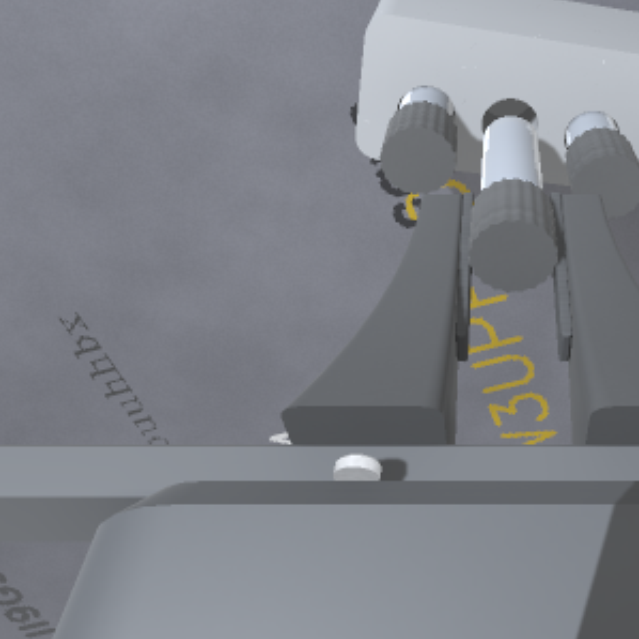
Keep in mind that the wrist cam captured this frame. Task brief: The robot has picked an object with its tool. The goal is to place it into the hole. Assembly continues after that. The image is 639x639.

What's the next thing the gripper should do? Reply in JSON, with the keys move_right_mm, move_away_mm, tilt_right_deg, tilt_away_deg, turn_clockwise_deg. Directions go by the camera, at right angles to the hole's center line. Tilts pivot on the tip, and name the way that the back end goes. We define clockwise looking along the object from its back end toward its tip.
{"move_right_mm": 0.1, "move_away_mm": 0.0, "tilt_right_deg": 2, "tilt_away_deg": -2, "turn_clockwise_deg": 0}
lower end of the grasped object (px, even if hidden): x=510, y=138
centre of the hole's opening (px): x=509, y=124
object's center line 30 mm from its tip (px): x=512, y=225
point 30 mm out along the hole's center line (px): x=517, y=198
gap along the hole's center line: 6.5 mm
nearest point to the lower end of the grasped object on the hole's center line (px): x=511, y=138
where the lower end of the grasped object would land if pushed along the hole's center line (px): x=509, y=124
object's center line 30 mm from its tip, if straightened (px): x=518, y=219
